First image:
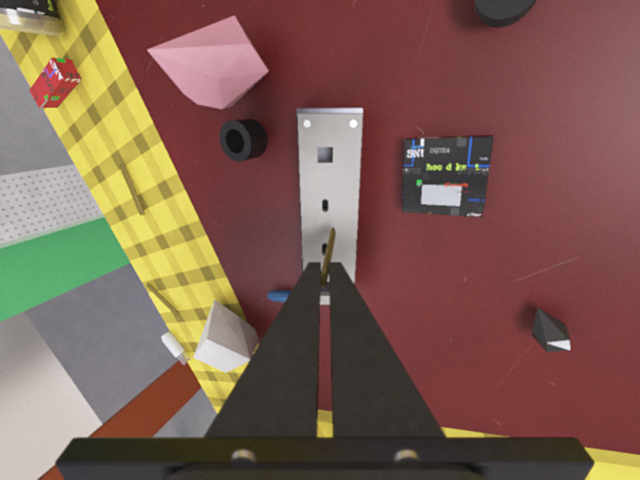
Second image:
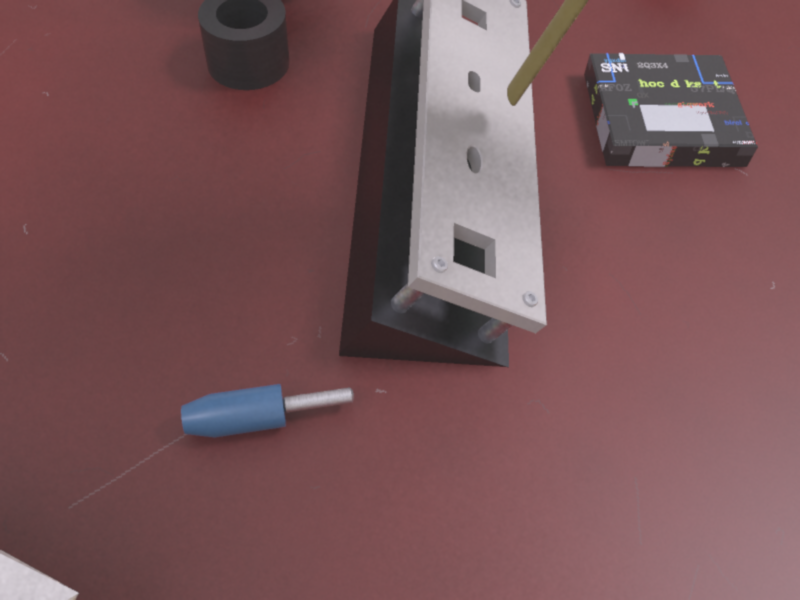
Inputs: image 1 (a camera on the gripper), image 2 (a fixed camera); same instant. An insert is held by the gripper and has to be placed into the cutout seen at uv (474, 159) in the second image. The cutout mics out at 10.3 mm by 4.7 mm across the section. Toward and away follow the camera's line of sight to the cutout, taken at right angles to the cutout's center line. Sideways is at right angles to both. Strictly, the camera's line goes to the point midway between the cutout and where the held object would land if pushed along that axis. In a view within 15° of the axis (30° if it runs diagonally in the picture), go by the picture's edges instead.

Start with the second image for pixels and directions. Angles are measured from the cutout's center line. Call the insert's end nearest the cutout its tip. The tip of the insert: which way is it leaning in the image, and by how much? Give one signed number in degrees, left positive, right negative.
-6°
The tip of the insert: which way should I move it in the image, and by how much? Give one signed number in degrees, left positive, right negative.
6°
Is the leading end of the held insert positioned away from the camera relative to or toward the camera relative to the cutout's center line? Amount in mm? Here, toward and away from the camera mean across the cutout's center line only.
17.9 mm away
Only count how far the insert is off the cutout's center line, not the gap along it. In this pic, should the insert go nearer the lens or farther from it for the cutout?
Nearer
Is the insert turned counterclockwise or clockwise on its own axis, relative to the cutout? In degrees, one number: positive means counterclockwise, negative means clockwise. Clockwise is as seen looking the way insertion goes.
0
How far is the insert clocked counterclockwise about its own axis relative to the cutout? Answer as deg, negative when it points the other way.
0
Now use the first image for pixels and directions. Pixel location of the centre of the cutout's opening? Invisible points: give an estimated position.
(325, 249)
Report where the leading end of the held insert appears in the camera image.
(333, 233)
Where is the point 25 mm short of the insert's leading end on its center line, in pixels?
(329, 250)
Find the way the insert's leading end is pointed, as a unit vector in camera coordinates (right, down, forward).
[0.10, -0.42, 0.90]
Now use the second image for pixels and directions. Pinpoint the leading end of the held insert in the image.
(511, 95)
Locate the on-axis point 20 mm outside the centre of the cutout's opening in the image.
(516, 112)
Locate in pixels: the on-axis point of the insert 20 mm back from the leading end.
(548, 42)
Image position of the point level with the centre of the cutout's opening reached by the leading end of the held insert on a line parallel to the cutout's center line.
(488, 122)
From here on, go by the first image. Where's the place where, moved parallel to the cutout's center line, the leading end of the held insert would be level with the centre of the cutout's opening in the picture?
(332, 226)
